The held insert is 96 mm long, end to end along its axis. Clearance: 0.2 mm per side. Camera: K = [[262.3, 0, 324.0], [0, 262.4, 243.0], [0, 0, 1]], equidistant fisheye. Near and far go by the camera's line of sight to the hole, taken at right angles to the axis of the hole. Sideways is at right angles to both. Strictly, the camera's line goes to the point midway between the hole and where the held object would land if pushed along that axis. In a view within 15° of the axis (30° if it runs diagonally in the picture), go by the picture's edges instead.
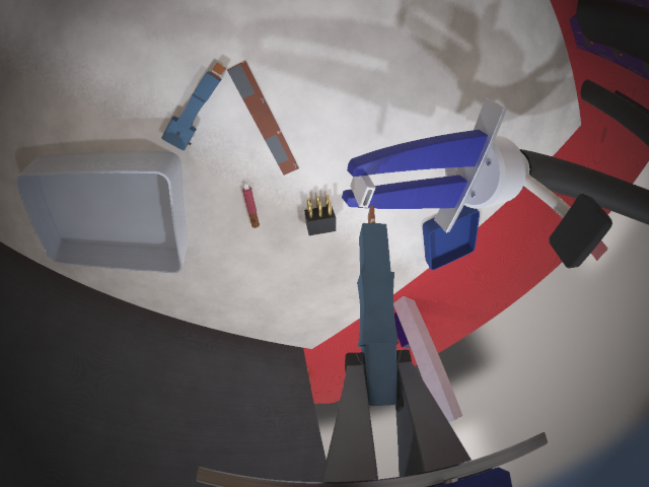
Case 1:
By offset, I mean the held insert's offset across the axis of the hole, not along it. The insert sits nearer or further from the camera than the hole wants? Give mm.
Further, 2.1 mm.

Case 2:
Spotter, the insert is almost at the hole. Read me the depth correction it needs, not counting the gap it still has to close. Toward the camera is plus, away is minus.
+2.1 mm

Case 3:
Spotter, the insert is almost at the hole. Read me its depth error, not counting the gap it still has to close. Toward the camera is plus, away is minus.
-2.1 mm

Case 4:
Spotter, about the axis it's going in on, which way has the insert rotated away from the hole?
Counterclockwise

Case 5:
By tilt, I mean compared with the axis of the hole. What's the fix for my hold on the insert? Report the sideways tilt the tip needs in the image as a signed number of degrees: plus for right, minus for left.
-17°

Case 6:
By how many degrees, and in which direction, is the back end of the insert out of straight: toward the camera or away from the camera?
12°, away from the camera

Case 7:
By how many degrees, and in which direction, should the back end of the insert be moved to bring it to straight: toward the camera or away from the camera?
12°, toward the camera

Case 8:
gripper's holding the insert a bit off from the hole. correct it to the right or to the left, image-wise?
to the right

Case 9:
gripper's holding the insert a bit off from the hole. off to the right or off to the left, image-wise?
to the left
